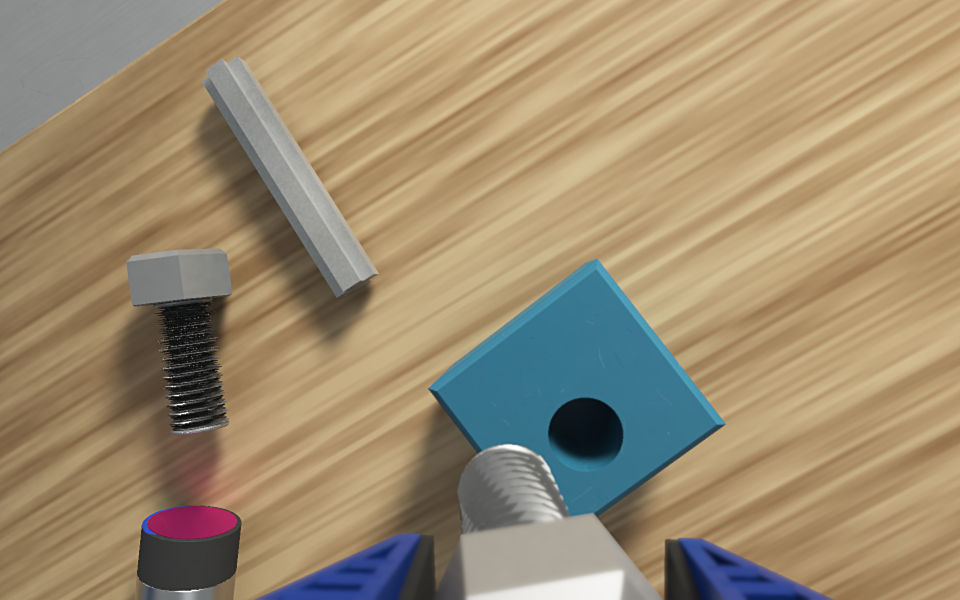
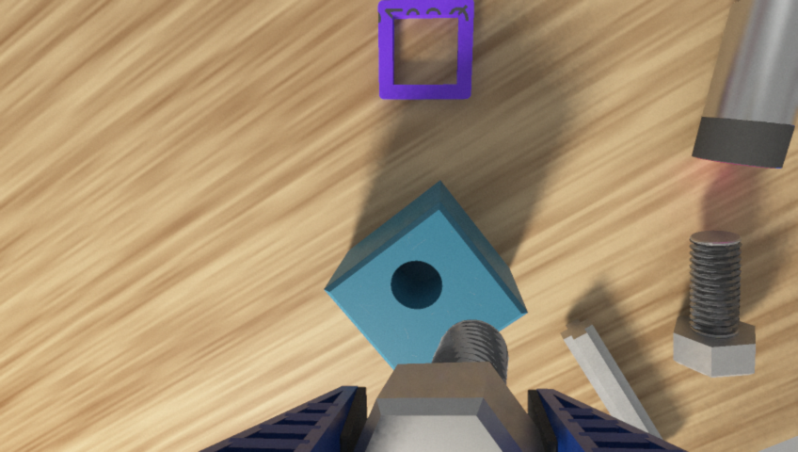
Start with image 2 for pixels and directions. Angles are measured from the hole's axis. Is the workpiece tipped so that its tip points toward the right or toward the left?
Its tip points toward the right.
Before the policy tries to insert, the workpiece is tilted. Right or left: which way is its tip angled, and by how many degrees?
Right, 9 degrees
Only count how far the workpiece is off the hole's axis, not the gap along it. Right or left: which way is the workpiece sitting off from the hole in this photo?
right
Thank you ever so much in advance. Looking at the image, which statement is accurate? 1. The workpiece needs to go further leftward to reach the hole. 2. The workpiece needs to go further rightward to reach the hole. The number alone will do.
1
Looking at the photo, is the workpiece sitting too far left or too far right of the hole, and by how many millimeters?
Too far right, 15.4 mm
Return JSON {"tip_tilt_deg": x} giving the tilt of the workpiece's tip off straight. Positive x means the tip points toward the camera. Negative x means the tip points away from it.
{"tip_tilt_deg": -7}
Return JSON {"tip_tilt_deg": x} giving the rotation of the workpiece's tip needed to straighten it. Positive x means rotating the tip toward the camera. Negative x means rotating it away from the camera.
{"tip_tilt_deg": 7}
